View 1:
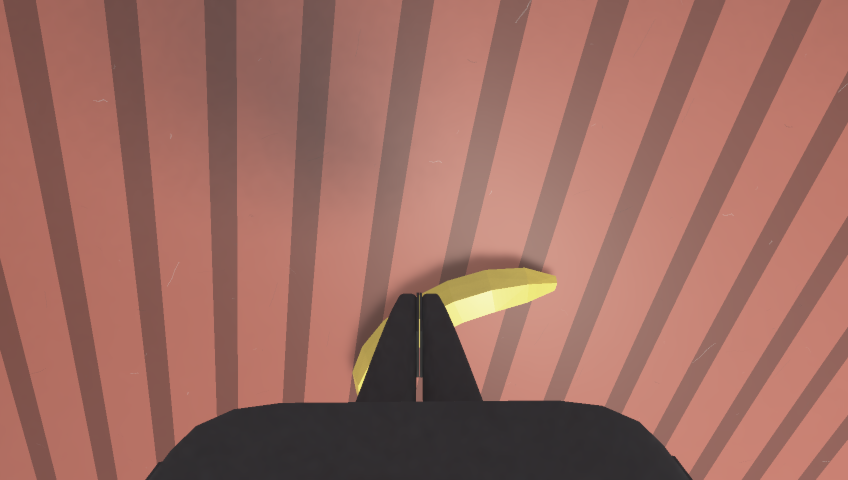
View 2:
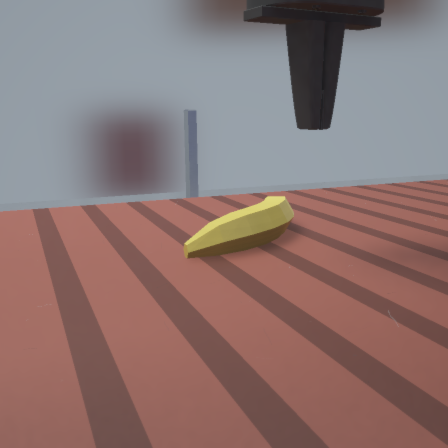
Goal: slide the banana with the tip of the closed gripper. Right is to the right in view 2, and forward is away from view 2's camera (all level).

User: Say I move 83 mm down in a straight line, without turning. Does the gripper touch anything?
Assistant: Yes
